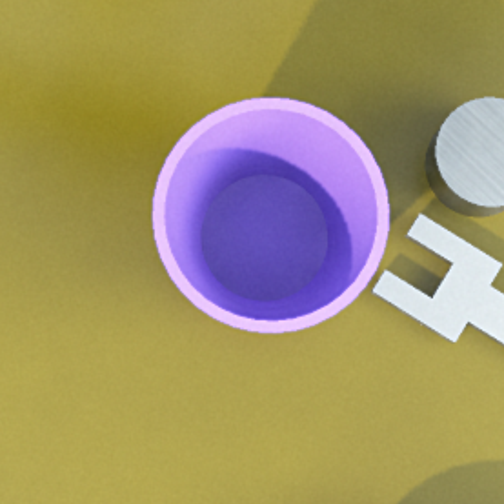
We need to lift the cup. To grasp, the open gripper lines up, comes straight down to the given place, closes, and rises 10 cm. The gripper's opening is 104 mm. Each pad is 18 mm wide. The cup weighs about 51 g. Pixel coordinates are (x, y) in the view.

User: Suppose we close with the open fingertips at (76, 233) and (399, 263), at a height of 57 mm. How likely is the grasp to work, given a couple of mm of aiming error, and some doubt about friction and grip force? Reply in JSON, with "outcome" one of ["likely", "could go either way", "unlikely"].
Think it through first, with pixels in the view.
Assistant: Way in: clear.
The fingers overlap it by 18 mm from their tips.
Width at the pads: 72 mm
Once gripped, the pads press on it head-on.
Weight: about 51 g
Center of mass: (267, 228), 10 mm horizontally from the middle of where it's gripped
The pads can hold that.
Answer: {"outcome": "likely"}
